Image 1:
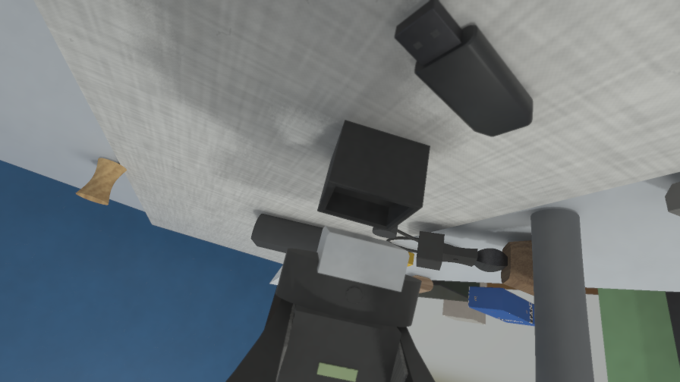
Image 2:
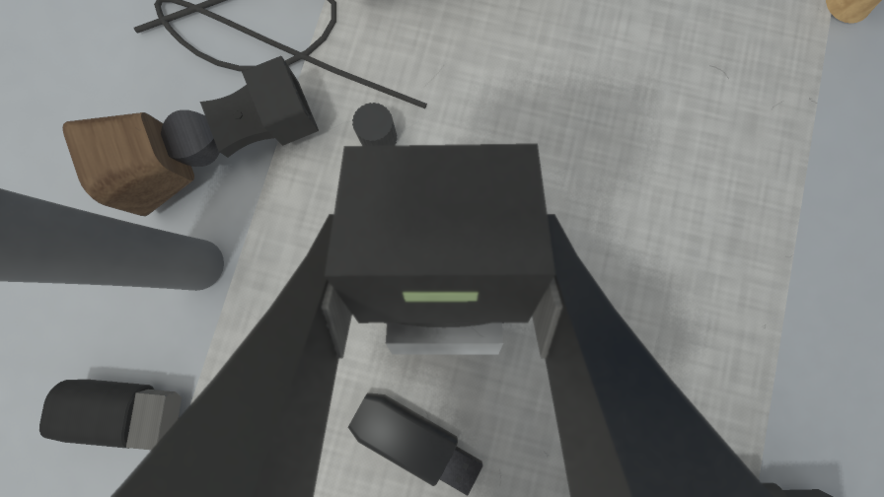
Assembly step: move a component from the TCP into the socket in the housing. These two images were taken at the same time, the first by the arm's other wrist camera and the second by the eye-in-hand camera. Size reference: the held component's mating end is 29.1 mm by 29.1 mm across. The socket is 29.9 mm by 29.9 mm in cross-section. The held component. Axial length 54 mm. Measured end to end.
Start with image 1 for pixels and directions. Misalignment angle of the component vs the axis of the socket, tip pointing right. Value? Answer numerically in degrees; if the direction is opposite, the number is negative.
2.3
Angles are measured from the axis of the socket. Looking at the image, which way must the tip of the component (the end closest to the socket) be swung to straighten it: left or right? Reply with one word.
left
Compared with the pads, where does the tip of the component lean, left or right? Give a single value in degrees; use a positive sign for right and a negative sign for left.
-1.4
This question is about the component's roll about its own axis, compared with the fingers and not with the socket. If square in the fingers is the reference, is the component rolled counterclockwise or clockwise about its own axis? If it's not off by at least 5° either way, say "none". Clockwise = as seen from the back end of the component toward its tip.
none
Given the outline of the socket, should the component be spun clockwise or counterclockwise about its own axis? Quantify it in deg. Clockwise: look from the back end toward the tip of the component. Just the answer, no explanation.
0.0°
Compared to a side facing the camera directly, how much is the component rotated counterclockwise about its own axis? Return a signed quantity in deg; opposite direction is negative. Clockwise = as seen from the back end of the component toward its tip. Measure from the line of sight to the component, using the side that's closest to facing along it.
-11.3
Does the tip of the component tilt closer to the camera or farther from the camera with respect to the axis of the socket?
Closer
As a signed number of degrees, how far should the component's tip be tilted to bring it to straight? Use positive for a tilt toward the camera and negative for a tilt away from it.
-19.7°
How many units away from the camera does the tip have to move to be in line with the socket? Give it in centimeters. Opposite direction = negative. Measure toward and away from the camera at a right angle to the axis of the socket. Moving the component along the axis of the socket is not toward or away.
0.68
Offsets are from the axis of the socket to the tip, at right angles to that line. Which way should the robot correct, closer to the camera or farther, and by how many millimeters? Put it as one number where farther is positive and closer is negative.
+6.8 mm
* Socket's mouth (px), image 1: (363, 210)
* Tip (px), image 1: (362, 237)
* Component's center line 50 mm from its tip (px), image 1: (330, 367)
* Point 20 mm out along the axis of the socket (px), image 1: (354, 256)
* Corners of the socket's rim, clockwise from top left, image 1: (335, 187), (410, 208), (385, 228), (324, 211)
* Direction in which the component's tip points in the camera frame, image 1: [0.24, -0.97, 0.06]
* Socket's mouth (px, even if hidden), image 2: (445, 283)
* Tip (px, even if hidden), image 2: (445, 305)
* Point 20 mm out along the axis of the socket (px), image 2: (446, 280)
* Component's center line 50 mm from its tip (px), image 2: (440, 215)
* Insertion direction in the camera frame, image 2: [0.00, 0.13, 0.99]
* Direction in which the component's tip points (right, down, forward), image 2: [0.03, 0.46, 0.89]
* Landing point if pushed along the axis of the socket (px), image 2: (444, 305)
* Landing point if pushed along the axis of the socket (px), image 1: (368, 205)
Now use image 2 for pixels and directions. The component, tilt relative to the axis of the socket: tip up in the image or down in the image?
Down
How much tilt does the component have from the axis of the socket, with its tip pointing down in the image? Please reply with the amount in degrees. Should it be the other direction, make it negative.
19.8
